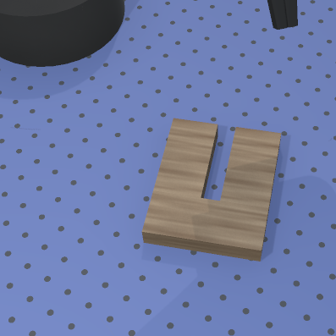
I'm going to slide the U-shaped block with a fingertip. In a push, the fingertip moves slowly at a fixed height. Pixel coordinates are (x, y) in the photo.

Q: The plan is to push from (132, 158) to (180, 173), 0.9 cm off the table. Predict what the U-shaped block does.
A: It slides along with almost no turn.

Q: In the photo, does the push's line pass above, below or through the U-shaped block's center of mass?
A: Through it
